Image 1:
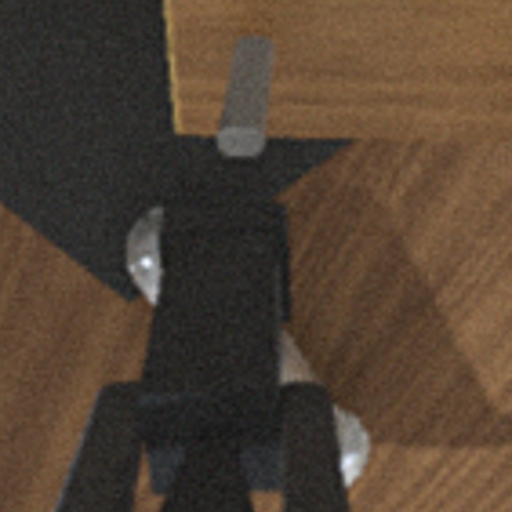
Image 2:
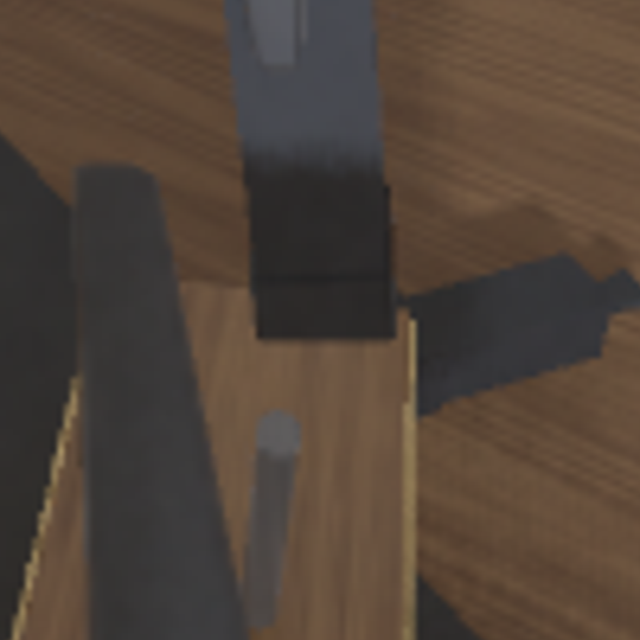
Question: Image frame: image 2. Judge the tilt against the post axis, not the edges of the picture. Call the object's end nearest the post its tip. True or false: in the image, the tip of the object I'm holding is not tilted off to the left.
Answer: True
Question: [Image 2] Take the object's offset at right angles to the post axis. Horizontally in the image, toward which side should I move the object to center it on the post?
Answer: The left.
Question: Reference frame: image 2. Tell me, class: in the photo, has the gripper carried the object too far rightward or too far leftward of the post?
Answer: It has carried it too far rightward.
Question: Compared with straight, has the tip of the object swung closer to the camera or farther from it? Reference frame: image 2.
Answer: closer
